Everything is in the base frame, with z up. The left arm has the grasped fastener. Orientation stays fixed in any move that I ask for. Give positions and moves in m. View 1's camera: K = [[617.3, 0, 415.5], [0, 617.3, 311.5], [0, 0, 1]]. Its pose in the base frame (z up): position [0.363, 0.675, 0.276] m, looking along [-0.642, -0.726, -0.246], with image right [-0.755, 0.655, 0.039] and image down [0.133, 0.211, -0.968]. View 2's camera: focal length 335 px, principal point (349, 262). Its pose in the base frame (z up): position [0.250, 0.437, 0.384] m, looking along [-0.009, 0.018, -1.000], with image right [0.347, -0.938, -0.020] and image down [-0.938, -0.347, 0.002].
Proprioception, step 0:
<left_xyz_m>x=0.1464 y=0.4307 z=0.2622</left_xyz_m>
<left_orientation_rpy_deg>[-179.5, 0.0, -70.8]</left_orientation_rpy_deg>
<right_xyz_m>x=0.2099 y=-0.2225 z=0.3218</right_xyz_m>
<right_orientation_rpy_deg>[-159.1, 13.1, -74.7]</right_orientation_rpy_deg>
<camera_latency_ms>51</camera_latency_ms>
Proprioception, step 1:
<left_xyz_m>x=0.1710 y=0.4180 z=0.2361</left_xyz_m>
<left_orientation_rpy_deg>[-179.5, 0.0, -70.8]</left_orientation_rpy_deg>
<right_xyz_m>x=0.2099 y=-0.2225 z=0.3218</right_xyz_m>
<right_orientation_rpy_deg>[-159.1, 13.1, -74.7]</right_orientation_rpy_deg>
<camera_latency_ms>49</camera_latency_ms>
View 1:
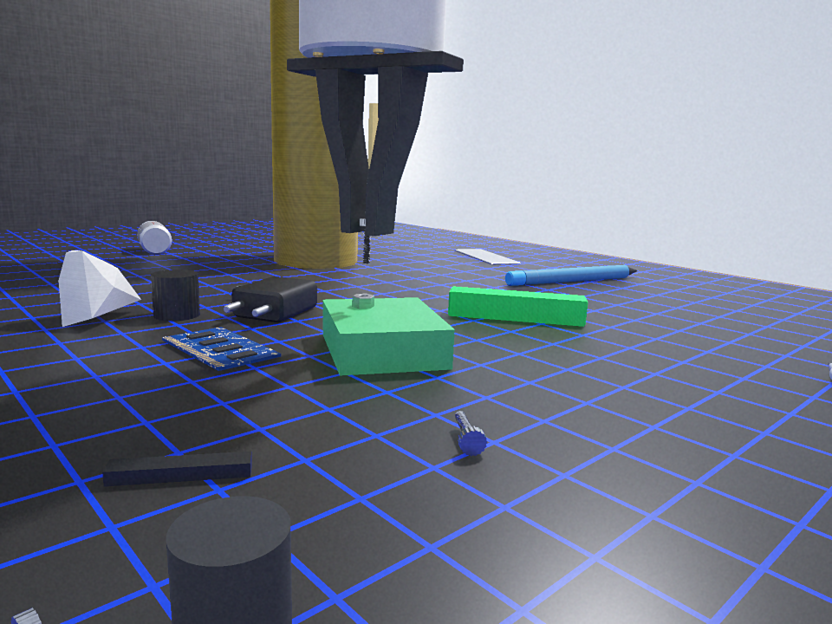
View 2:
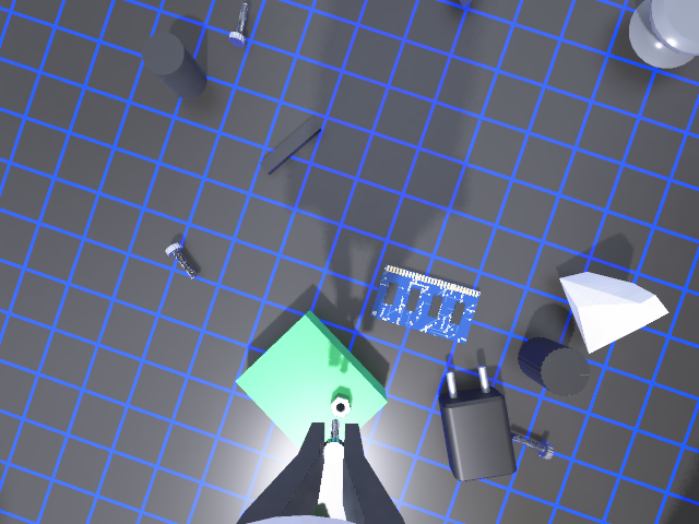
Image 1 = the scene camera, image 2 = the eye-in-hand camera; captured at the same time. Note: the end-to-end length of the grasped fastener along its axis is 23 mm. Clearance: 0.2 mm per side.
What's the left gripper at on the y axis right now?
0.4180
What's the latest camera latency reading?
49 ms
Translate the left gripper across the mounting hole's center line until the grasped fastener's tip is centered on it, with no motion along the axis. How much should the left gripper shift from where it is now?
x=0.0002 y=-0.0017 z=0.0000
